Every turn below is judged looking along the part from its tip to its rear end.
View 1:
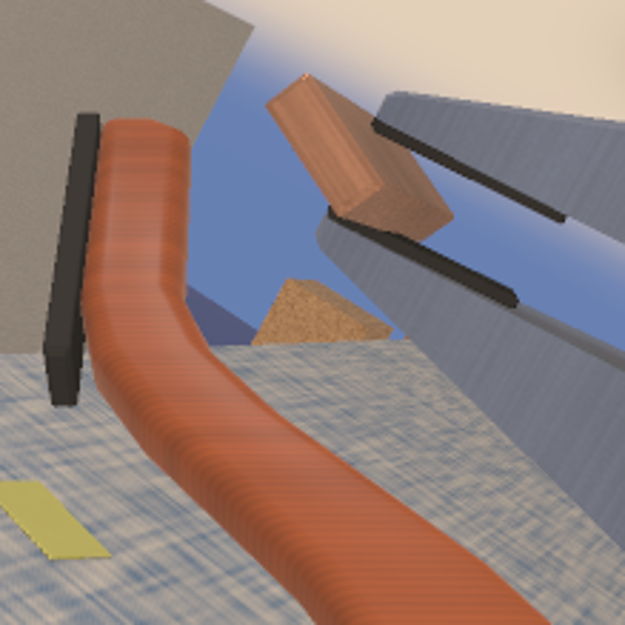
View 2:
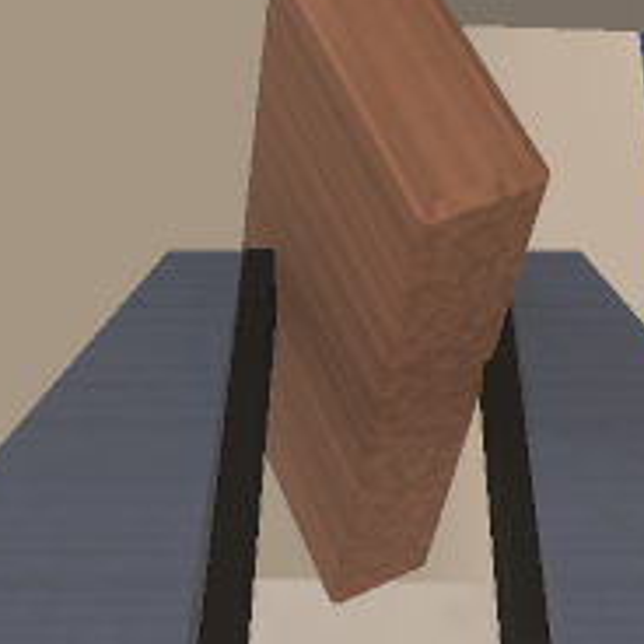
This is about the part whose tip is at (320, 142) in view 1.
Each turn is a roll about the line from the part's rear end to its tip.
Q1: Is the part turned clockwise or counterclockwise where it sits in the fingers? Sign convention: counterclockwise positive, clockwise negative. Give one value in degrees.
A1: -26
